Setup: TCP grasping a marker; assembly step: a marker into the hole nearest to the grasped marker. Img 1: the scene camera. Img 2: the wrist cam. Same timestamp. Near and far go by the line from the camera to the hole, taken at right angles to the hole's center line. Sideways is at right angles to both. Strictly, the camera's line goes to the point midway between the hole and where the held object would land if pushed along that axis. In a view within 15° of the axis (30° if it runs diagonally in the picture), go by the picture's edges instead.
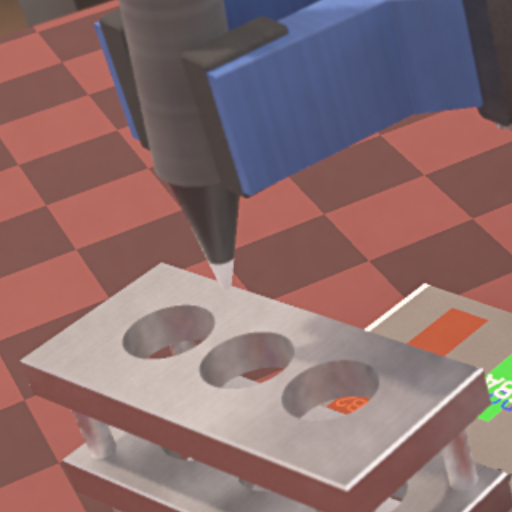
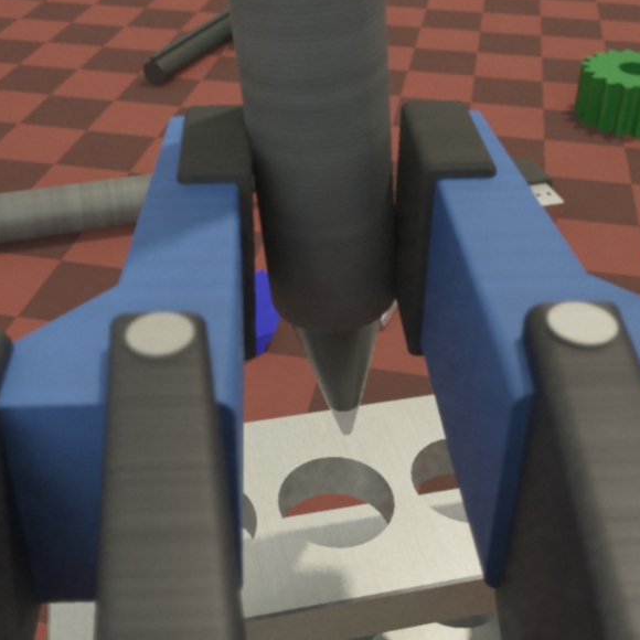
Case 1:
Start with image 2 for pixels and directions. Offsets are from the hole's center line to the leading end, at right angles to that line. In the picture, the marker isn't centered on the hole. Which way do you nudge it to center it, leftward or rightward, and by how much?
Leftward, 1.1 mm
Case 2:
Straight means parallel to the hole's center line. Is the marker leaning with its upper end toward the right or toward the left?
Its upper end is leaning toward the left.
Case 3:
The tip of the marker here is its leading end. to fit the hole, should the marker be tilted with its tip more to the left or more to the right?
left
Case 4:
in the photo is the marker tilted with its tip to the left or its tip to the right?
right
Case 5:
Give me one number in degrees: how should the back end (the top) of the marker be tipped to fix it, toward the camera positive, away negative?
-4°
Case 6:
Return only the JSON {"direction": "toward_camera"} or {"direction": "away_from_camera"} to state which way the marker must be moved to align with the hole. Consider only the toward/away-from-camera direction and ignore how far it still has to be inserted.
{"direction": "away_from_camera"}
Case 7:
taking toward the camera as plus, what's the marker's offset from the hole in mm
+0.9 mm
